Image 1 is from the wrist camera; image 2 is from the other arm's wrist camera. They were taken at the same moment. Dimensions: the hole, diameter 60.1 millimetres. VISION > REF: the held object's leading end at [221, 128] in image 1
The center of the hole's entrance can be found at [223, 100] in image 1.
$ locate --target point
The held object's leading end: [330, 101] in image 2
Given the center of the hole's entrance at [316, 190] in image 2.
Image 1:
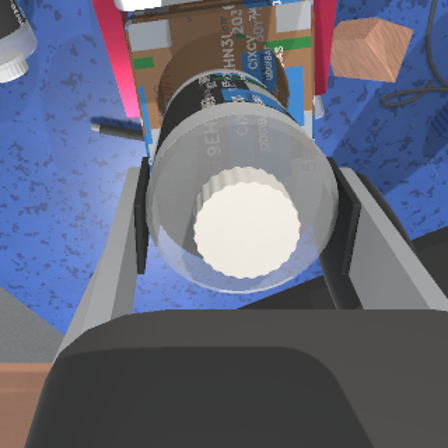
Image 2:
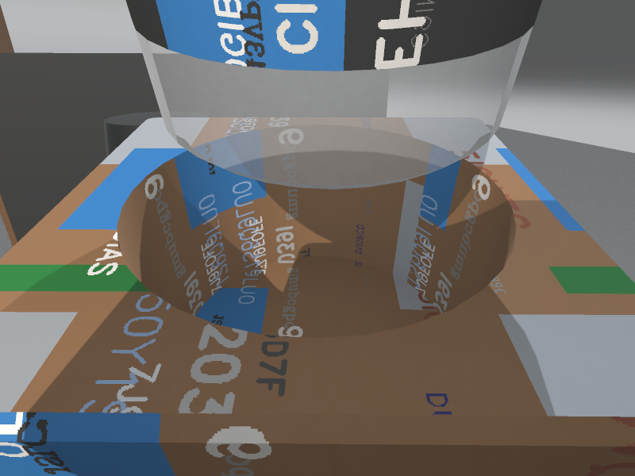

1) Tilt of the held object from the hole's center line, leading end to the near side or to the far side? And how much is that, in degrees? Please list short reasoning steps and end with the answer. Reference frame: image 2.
Leading end at [330, 101]
10 mm back along its center line: [331, 34]
If it were straight, that would be at [331, 32]
The difference has a component of 1.5 px to the near side
At about 1.16 px/mm, that's 1.5 / 1.16 = 1.3 mm
Its tail end leans asin(1.3 / 10) = 7° that way, so its leading end points to the far side
Answer: 7 degrees to the far side
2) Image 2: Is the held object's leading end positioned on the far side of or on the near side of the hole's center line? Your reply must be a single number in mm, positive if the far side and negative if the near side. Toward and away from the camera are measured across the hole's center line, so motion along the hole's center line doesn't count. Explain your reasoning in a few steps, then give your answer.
Image 2: leading end at [330, 101], hole at [316, 190]
Image 1: leading end at [221, 128], hole at [223, 100]
Let g be the gap along the axis, d the offset away from image 2's camera, and s the offset to the right in image 2
s ≈ 2.2 mm
In image 2 it looks 14.4 mm out along the axis: 0.87 g + 0.49 d - 0.01 s = 14.4
In image 1 it looks 11.7 mm out along the axis: 0.31 g + 0.95 d - 0.1 s = 11.7
Solving: g = 11.7 mm, d = 8.7 mm
Answer: 8.7
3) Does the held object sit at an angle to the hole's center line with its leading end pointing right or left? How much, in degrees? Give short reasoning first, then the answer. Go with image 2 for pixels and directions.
Leading end at [330, 101]
10 mm back along its center line: [331, 34]
If it were straight, that would be at [331, 32]
The difference has a component of 0.5 px left
At about 6.82 px/mm, that's 0.5 / 6.82 = 0.1 mm
Its tail end leans asin(0.1 / 10) = 1° that way, so its leading end points right
Answer: 1 degree right
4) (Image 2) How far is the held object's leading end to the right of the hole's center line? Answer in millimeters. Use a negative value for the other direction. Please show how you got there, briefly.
Leading end at [330, 101], hole at [316, 190]
Gap along the axis ≈ 11.6 mm
Pushed straight in, it lands at [329, 166]
Its miss has a component of 12.8 px right
Scale that way ≈ 5.83 px/mm
Offset = 12.8 / 5.83 = 2.2 mm
Answer: 2.2
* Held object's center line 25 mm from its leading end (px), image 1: [225, 142]
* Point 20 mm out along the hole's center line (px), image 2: [315, 57]
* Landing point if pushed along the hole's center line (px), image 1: [220, 119]
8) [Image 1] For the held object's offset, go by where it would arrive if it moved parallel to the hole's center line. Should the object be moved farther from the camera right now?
No
